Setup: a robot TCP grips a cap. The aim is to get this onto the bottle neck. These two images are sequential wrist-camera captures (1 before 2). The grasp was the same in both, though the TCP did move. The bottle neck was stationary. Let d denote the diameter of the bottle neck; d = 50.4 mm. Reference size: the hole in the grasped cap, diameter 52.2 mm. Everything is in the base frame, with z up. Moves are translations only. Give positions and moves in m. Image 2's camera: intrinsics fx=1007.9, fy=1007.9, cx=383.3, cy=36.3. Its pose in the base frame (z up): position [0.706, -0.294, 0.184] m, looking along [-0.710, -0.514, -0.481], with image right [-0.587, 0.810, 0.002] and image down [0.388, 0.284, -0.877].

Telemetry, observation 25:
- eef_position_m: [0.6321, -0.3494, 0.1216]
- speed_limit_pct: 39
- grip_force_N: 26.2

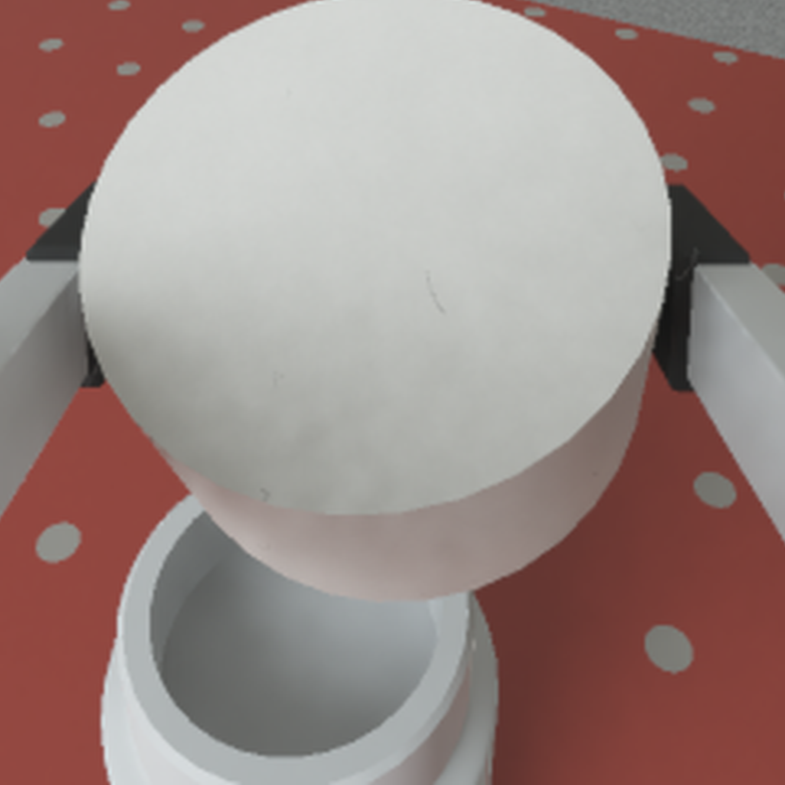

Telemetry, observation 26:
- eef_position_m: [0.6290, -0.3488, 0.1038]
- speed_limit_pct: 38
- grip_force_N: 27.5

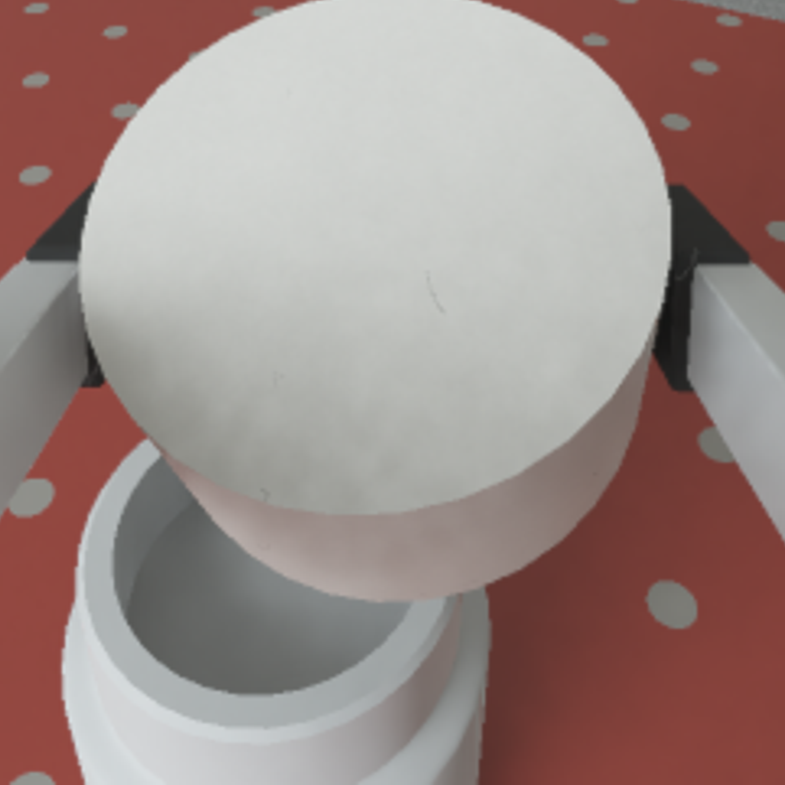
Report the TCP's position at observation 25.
[0.6321, -0.3494, 0.1216]
